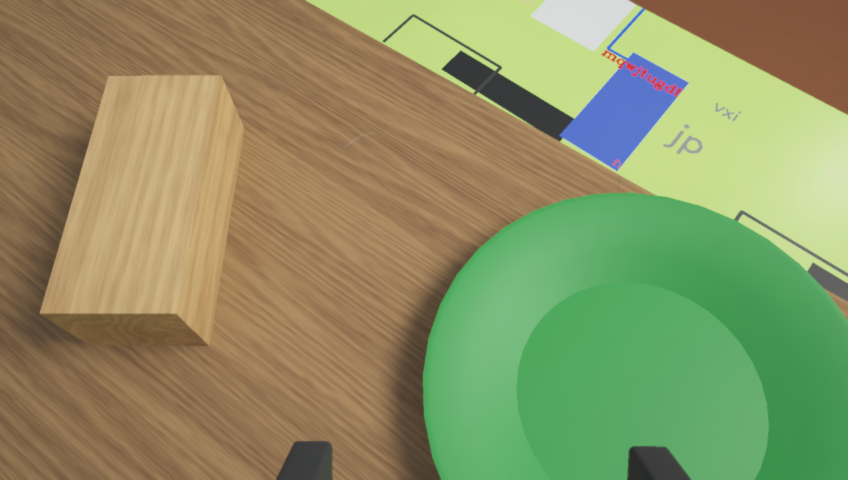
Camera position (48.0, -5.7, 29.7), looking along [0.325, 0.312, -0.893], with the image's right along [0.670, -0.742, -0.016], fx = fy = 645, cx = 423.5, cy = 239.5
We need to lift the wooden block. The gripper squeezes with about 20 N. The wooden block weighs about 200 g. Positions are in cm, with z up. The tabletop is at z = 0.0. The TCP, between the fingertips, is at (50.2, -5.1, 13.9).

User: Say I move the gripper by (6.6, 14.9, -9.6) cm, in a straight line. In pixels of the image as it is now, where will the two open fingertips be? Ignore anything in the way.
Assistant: (240, 161) and (384, 162)

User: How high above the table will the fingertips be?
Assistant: 4.4 cm

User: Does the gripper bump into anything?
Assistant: No
